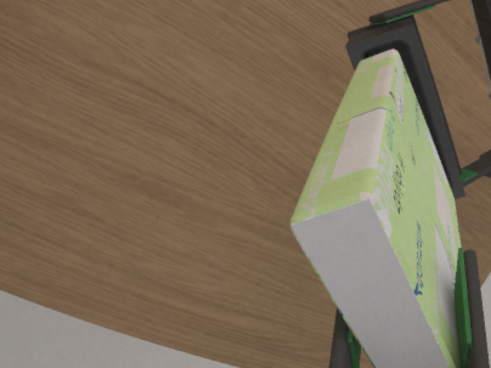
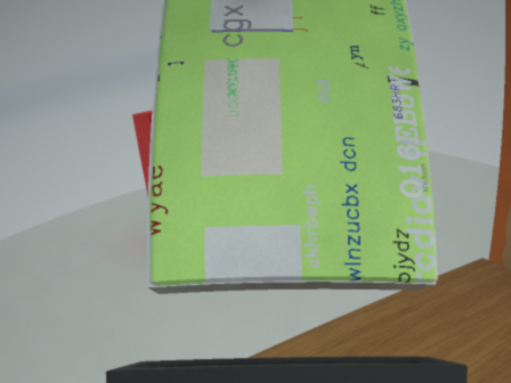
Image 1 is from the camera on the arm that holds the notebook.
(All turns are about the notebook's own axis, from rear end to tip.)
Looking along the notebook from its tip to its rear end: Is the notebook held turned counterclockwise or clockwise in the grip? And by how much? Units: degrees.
Clockwise, 20.7°
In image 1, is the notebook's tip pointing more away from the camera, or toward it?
Away
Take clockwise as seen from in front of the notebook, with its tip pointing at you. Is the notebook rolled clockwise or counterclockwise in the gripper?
Clockwise
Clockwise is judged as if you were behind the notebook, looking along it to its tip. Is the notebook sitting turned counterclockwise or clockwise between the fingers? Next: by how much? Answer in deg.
Counterclockwise, 20.7°
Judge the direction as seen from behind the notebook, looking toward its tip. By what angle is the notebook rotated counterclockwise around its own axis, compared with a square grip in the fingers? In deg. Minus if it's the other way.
20.7
